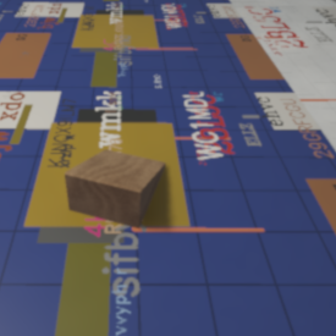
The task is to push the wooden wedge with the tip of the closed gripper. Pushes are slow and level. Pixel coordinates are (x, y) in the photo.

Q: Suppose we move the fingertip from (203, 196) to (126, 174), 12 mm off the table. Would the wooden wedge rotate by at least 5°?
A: Yes
